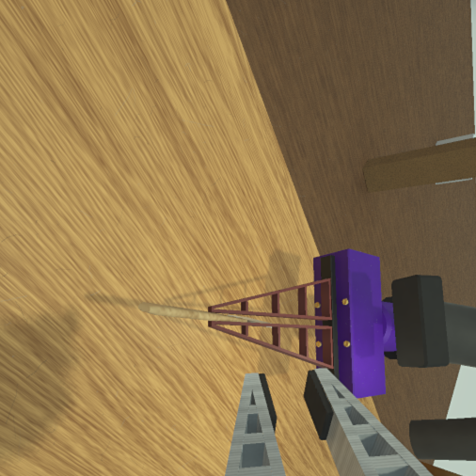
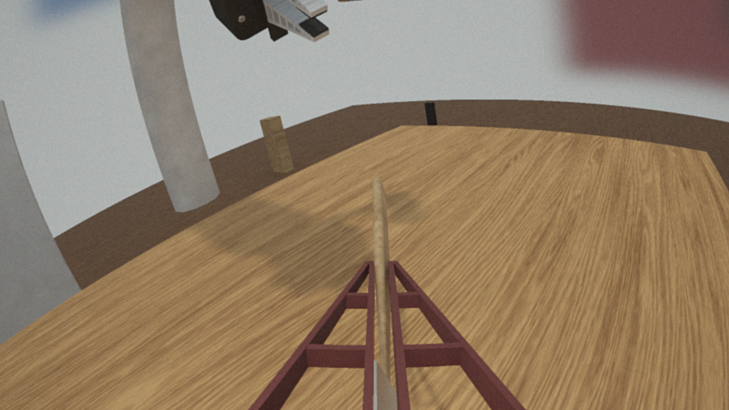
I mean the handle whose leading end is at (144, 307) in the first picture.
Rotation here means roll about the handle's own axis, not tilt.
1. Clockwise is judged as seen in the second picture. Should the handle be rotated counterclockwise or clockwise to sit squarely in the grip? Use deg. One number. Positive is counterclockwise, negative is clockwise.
-15

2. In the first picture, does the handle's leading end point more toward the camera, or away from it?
Toward

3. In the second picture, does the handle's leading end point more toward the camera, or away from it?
Away
